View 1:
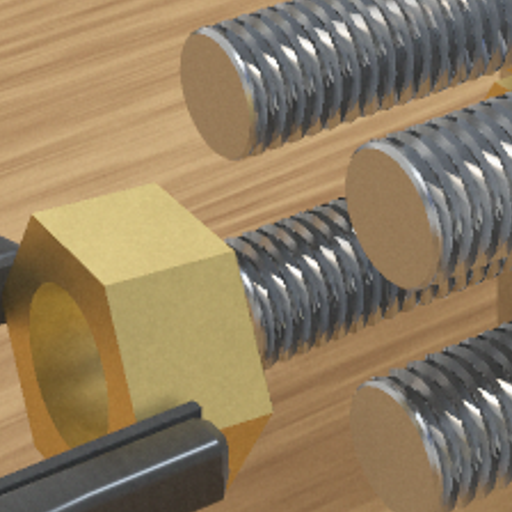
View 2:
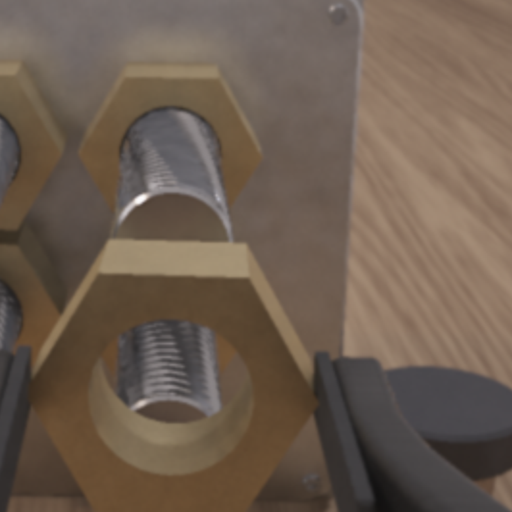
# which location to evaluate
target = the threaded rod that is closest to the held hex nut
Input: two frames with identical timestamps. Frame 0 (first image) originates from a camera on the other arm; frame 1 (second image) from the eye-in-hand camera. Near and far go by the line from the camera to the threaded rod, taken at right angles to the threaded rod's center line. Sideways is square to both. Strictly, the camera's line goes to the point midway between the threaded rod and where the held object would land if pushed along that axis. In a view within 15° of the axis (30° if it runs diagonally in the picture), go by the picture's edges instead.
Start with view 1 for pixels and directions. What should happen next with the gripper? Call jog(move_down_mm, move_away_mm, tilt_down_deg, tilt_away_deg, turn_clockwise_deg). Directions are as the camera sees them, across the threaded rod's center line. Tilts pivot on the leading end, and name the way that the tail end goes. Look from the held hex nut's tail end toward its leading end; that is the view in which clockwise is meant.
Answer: jog(-4.7, -3.2, 4, 0, 0)
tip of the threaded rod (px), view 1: (387, 217)
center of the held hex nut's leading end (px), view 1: (193, 333)
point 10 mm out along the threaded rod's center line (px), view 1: (322, 242)
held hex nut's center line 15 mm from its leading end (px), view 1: (82, 365)
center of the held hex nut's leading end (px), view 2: (174, 353)
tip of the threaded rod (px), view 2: (172, 247)
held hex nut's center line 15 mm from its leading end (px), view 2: (171, 392)
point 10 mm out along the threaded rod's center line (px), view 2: (172, 268)
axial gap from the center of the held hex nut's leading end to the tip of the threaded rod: 29 mm
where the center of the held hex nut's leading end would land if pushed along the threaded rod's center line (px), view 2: (173, 281)
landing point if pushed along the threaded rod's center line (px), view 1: (389, 258)

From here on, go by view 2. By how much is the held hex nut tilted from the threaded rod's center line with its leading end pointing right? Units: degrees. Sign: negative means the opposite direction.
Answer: 2
